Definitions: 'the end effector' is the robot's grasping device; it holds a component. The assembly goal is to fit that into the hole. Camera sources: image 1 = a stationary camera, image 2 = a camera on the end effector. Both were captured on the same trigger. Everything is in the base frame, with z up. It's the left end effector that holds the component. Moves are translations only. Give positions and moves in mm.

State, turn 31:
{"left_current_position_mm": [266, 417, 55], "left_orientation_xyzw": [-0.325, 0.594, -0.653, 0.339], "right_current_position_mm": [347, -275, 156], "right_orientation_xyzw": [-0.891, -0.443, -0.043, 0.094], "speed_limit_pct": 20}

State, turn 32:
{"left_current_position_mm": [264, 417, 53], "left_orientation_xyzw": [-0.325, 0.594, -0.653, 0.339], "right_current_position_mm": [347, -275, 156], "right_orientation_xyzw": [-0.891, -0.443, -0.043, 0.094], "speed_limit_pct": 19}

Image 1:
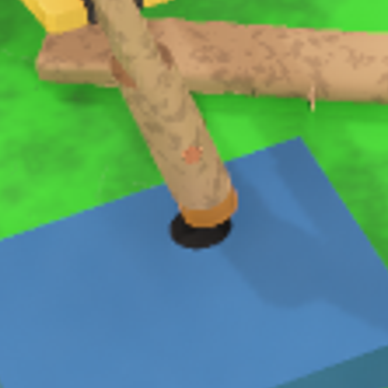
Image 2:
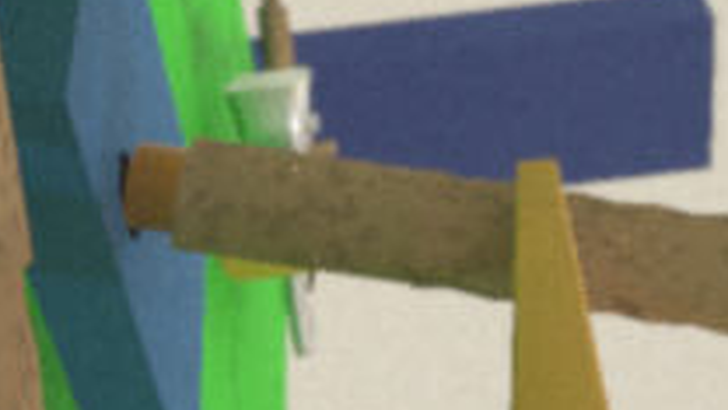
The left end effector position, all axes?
[264, 417, 53]

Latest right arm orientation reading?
[-0.891, -0.443, -0.043, 0.094]
